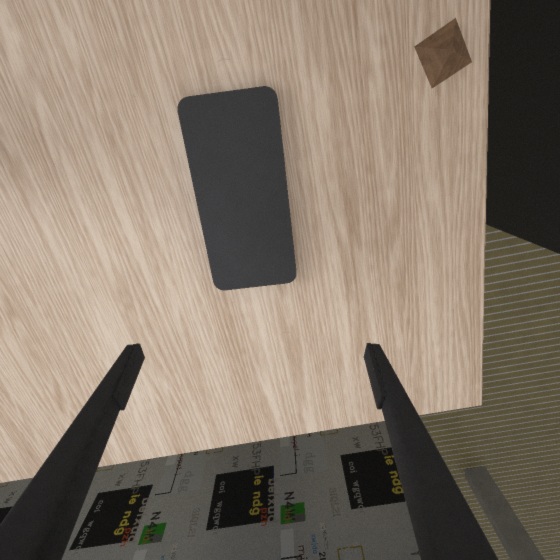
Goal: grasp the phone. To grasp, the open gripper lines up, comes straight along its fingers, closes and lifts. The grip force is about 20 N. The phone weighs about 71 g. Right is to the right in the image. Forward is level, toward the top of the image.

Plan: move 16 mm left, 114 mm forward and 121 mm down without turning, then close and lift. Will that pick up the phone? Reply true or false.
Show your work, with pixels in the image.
Open fingertips: (160, 91) and (312, 91)
Their height above the table: 24 mm
Way in: clear.
Between the pads: nothing. They close 15 mm short of it.
Answer: false

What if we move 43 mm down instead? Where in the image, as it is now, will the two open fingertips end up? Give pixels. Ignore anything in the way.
(171, 306) and (346, 305)

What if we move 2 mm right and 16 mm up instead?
(133, 373) and (380, 372)

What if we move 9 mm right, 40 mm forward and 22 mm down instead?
(166, 247) and (381, 247)

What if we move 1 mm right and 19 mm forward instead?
(137, 311) and (370, 311)

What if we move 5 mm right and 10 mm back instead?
(158, 369) and (374, 369)

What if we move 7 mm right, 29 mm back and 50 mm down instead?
(191, 344) and (352, 344)

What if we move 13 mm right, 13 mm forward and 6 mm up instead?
(164, 330) and (402, 329)

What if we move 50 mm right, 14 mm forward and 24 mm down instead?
(259, 297) and (458, 297)
